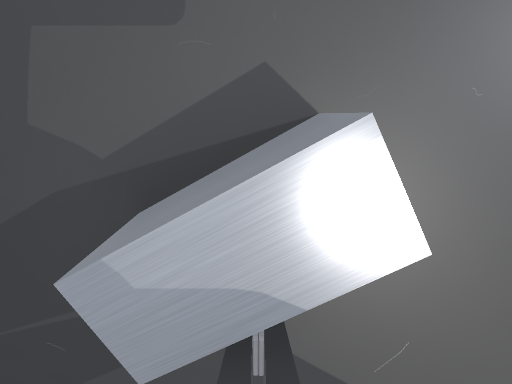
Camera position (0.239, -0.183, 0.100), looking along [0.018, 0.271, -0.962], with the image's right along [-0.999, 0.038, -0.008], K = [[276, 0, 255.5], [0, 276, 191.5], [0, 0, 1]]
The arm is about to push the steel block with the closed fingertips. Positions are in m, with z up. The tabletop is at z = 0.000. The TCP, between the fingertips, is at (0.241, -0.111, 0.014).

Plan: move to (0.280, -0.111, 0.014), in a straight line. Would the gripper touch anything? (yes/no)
yes
